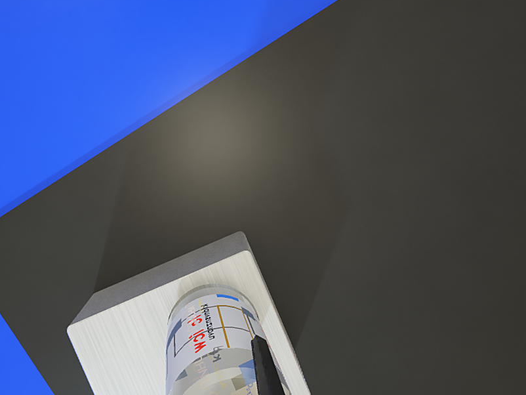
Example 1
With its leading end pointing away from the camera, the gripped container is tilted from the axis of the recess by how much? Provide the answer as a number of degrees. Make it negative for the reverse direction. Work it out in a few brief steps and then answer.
If it were straight, the gripped container would be seen about 25° from end-on
It's seen about 29° from end-on
Its back end leans 29 - 25 = 4° away from the camera, so its leading end points toward the camera
So: -4
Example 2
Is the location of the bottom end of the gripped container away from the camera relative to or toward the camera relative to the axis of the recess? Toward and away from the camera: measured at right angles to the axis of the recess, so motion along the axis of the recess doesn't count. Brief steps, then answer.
Leading end at [212, 330], recess at [213, 330]
Gap along the axis ≈ 2.5 mm
Pushed straight in, it lands at [212, 327]
Its miss has a component of 2.4 px toward the camera
Scale that way ≈ 2.17 px/mm
Offset = 2.4 / 2.17 = 1.1 mm
So: toward
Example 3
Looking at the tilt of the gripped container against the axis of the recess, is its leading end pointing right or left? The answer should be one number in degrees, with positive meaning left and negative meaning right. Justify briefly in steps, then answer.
Leading end at [212, 330]
30 mm back along its center line: [221, 370]
If it were straight, that would be at [212, 367]
The difference has a component of 8.8 px right
At about 2.63 px/mm, that's 8.8 / 2.63 = 3.3 mm
Its back end leans asin(3.3 / 30) = 6° that way, so its leading end points left
So: 6
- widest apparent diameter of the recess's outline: 94 px
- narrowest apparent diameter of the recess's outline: 92 px
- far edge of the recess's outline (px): [213, 376]
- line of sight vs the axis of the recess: 25 degrees
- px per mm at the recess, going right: 2.2
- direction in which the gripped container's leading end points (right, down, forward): [-0.13, -0.07, 0.99]
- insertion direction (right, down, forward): [-0.02, -0.02, 1.00]
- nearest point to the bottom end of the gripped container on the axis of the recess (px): [213, 332]
